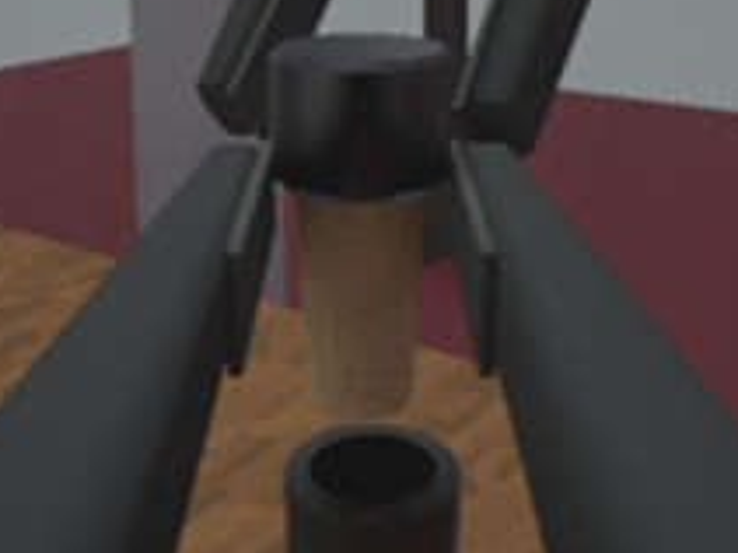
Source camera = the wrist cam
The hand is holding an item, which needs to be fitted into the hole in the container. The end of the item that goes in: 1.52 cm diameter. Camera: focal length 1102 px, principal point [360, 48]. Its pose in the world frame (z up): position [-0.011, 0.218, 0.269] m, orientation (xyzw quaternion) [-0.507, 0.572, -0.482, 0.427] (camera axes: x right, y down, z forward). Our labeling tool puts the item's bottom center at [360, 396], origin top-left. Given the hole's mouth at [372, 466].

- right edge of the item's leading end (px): [411, 396]
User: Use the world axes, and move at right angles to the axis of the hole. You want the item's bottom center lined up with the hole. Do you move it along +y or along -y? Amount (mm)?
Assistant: -y, 1 mm
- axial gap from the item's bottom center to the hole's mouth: 7 mm
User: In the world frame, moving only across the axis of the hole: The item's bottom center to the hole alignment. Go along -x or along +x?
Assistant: -x
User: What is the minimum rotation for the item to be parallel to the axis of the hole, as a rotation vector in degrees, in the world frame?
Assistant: [0, 0, 0]
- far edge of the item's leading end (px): [361, 372]
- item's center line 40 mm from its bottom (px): [360, 75]
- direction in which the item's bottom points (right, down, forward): [0.00, 0.99, 0.17]
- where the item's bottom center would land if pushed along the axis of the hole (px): [360, 447]
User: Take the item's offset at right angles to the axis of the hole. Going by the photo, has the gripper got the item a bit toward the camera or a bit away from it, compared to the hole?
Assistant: A bit away from the camera, 4 mm.
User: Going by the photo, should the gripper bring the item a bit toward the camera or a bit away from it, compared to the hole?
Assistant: A bit toward the camera, 4 mm.
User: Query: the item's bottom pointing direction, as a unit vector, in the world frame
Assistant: [0.00, 0.00, -1.00]
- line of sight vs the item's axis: 63 deg
